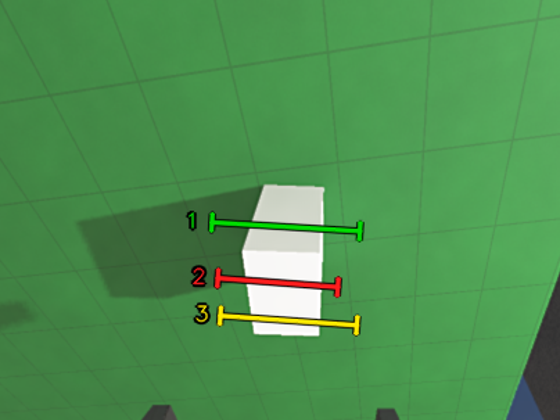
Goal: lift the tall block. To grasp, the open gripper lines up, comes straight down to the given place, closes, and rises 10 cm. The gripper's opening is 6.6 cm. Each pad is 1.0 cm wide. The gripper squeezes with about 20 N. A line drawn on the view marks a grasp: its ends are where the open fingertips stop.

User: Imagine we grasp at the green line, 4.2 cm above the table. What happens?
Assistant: It's held firmly, and lifts cleanly.
